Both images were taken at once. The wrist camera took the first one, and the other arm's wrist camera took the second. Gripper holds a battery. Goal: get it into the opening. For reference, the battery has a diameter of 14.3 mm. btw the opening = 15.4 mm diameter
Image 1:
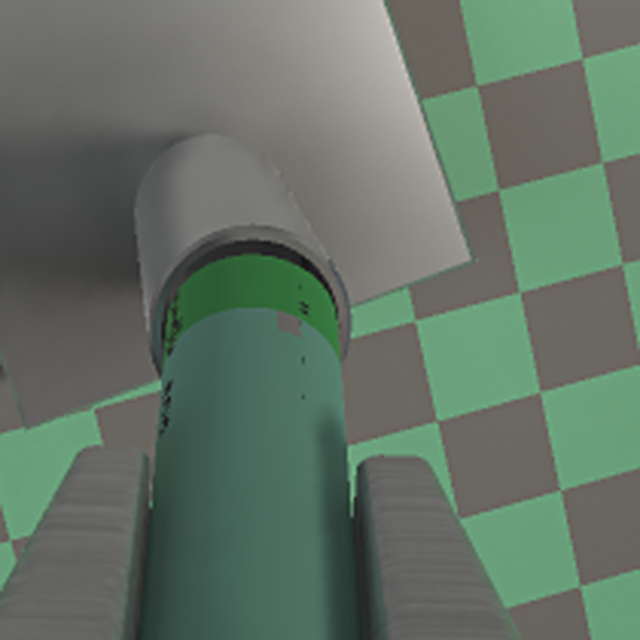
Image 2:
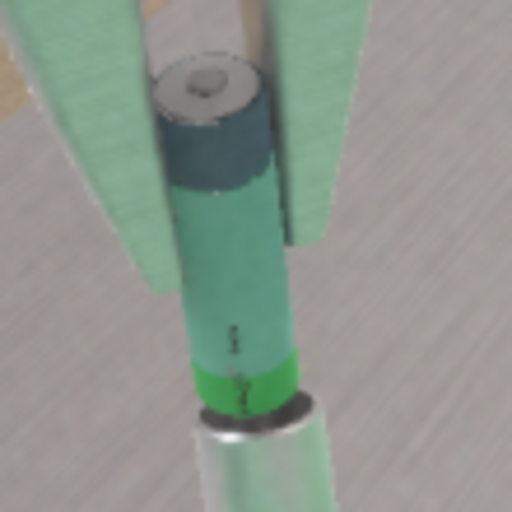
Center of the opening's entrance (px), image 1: (250, 328)
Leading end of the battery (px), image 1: (252, 323)
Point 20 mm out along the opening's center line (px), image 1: (278, 412)
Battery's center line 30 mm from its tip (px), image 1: (250, 610)
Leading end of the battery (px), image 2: (247, 380)
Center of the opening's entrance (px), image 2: (256, 408)
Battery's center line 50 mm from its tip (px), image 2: (206, 86)
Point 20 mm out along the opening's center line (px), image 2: (236, 270)
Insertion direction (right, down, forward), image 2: [0.16, 0.95, 0.26]
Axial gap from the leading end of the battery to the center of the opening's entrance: 3.7 mm
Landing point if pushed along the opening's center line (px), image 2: (250, 405)
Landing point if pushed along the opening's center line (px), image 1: (247, 310)
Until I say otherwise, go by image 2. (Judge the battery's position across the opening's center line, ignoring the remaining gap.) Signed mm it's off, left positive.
0.7 mm
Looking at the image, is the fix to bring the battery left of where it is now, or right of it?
The fix is to bring it right.
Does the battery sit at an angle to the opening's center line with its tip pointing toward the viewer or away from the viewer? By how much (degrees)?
Away, 21°
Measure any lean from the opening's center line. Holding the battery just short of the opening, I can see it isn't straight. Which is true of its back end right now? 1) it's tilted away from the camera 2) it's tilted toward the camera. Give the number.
2
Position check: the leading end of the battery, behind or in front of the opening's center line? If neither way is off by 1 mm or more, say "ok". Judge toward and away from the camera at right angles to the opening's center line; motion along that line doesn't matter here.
Behind
